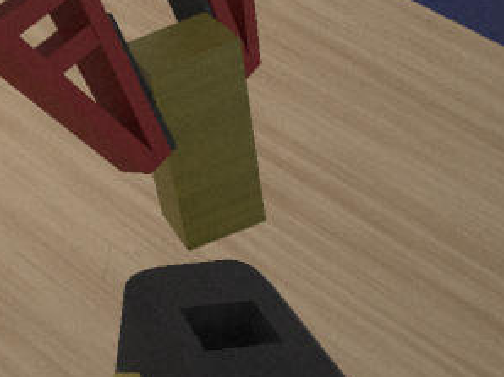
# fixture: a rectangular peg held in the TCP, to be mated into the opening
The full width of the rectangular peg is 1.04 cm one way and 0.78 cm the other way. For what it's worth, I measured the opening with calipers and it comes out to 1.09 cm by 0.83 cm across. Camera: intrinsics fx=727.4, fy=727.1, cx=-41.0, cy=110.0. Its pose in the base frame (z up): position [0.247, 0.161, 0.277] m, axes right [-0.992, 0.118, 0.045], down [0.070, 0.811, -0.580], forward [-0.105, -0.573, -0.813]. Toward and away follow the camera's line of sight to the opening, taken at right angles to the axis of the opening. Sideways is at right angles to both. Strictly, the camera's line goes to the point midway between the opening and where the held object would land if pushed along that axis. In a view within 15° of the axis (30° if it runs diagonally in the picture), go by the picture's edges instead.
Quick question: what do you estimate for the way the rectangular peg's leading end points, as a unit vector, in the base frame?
[-0.31, 0.39, -0.87]

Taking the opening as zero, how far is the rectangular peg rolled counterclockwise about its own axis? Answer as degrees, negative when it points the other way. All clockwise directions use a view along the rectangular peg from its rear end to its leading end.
2.4

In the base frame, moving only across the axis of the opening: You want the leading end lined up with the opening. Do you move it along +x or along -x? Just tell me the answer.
-x

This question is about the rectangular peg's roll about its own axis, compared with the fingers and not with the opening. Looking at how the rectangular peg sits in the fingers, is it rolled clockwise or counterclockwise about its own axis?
Clockwise

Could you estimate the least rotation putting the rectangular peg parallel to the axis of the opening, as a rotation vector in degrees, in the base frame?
[4, -16, -9]

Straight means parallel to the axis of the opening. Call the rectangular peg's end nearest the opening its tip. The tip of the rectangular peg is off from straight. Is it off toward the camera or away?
away

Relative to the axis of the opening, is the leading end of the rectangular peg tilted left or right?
Right

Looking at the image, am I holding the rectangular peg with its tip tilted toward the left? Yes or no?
No

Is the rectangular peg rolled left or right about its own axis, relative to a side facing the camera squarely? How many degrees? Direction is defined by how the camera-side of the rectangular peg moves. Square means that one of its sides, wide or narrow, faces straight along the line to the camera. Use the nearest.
Right, 20.2 degrees

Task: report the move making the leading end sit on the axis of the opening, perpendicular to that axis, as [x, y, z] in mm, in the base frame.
[-3.8, 2.2, 1.2]

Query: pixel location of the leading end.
[212, 217]

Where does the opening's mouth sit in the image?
[229, 324]

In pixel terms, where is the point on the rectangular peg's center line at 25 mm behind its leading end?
[181, 55]

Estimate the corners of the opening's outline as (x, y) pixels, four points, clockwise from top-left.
[179, 308], [252, 299], [283, 342], [205, 351]

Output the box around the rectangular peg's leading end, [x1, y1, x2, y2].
[162, 185, 265, 251]

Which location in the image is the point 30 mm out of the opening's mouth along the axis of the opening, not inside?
[267, 131]

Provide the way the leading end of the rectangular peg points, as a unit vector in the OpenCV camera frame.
[0.32, 0.80, 0.51]

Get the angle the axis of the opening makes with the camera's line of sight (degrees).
49.7 degrees

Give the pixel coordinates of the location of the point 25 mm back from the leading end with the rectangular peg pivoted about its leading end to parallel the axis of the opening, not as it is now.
[242, 36]

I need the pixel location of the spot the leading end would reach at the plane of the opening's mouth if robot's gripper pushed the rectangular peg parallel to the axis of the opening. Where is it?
[195, 314]
